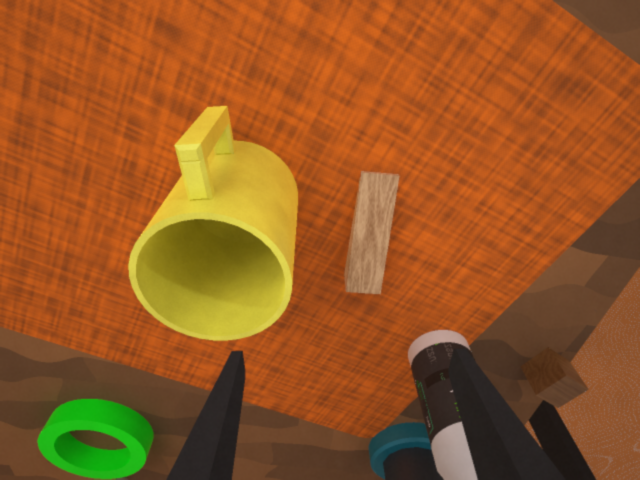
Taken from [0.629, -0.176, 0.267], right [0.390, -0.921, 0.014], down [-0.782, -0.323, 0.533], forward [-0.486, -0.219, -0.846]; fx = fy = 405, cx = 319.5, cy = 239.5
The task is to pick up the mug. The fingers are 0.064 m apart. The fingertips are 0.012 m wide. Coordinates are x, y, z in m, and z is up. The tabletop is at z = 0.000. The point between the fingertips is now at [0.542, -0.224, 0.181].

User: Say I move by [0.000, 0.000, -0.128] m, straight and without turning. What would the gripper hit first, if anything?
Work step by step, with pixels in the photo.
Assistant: Path of the gripper's tip: [347, 360] to [331, 186]
Height above the table: 0.181 m to 0.053 m
After 0.080 m, a finger hits the mug at [267, 237].
Answer: The mug

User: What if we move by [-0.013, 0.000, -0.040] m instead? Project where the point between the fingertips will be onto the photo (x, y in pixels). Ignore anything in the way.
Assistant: [326, 304]

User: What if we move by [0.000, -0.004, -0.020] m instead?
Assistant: [352, 318]
